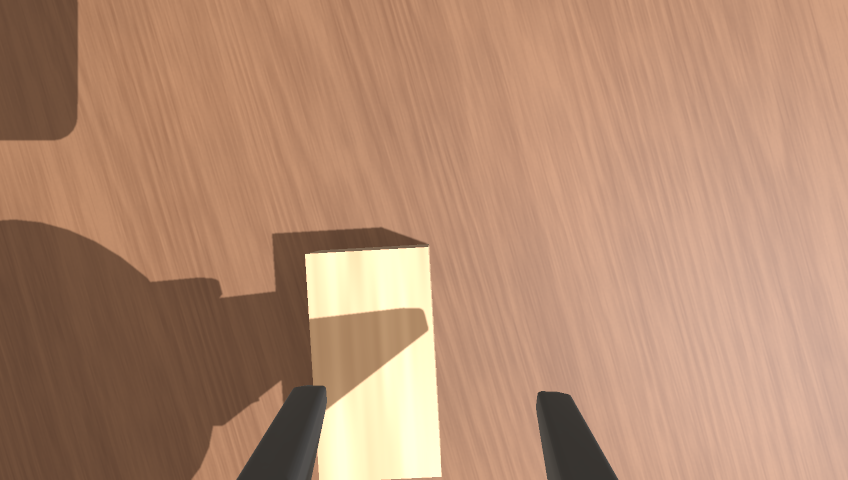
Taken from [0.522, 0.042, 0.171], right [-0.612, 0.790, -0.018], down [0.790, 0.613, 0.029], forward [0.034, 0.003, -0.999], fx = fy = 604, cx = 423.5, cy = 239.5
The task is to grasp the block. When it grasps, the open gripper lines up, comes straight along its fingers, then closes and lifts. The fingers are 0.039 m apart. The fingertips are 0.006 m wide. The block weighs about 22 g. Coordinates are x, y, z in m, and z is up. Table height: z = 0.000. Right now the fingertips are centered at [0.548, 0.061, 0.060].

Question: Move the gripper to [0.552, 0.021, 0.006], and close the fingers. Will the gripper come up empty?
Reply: Yes.
